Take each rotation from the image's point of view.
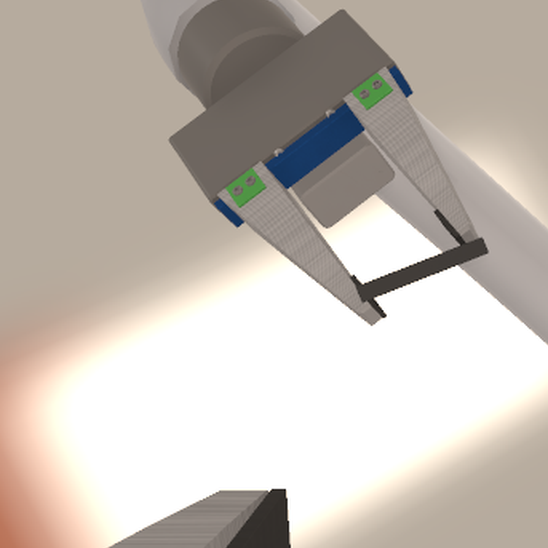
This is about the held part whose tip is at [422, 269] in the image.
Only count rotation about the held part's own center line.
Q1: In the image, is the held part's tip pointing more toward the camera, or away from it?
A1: toward
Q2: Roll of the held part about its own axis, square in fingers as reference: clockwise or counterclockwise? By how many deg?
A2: 17° clockwise
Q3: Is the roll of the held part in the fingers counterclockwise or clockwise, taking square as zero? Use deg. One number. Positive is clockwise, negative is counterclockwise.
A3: +17
